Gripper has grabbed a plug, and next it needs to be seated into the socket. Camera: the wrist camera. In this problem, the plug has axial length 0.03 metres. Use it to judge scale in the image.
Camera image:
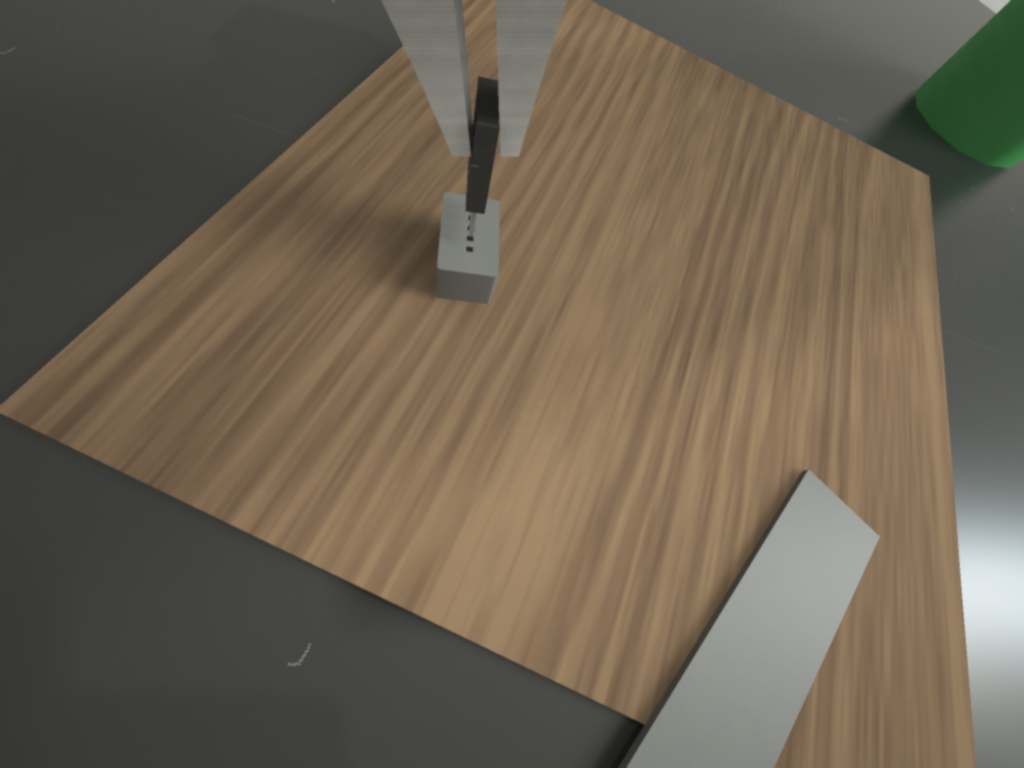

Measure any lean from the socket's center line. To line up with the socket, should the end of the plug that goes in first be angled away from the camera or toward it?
away
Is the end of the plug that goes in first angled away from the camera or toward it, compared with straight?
toward
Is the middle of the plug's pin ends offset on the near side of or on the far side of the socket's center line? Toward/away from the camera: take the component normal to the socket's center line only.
Far side
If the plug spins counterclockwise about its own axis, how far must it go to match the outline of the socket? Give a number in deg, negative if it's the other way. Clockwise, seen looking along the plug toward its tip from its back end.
0
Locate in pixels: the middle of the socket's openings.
(470,232)
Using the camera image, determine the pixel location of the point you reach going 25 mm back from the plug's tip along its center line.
(485,124)
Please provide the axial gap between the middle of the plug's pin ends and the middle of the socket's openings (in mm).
3 mm
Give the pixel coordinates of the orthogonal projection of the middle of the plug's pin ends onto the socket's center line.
(471,225)
